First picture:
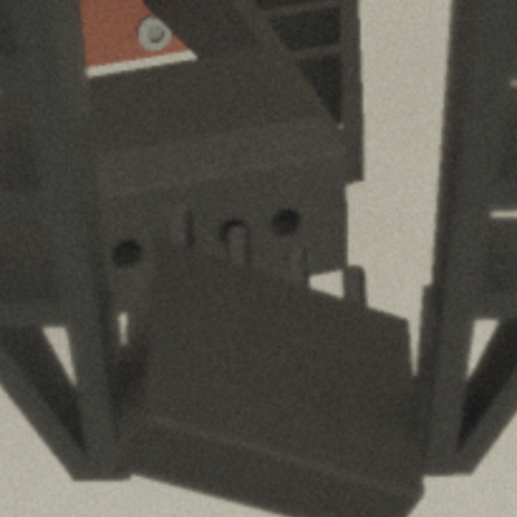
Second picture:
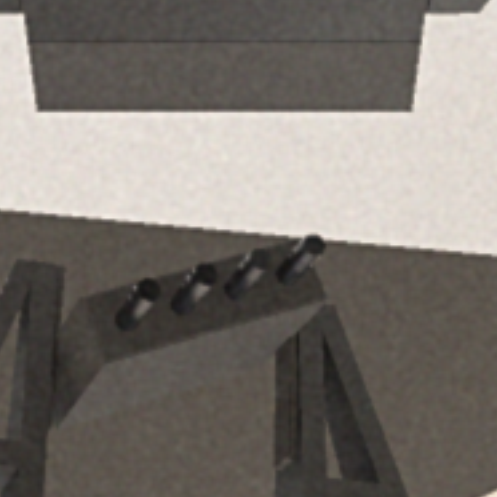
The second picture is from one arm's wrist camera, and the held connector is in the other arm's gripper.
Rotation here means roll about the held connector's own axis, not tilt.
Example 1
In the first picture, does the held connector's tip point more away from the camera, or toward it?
Away

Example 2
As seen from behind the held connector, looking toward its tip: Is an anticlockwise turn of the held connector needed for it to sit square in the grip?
Yes

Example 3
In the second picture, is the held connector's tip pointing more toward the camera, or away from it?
Toward
